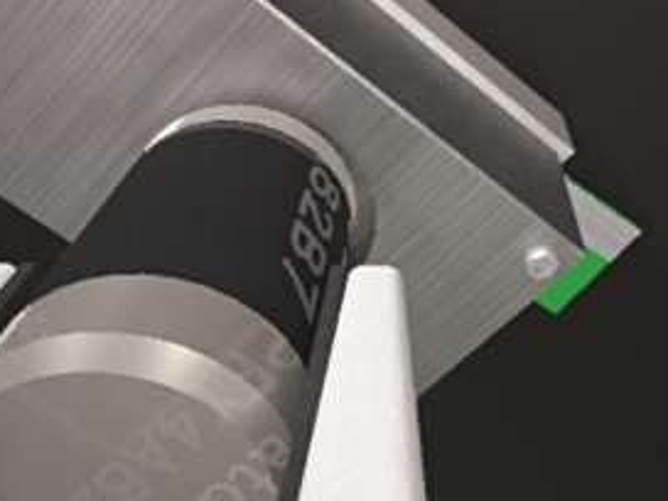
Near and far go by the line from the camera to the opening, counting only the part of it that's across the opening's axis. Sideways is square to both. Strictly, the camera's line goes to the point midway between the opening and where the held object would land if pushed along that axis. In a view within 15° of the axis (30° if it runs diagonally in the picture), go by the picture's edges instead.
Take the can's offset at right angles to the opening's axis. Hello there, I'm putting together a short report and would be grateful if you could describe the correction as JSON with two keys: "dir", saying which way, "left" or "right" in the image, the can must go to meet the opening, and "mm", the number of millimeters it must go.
{"dir": "right", "mm": 2}
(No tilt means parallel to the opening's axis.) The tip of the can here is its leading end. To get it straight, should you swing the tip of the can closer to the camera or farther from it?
closer
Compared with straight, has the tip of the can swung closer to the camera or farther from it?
farther
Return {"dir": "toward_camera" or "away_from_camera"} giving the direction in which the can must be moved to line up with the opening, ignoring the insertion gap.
{"dir": "away_from_camera"}
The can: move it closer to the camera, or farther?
Farther
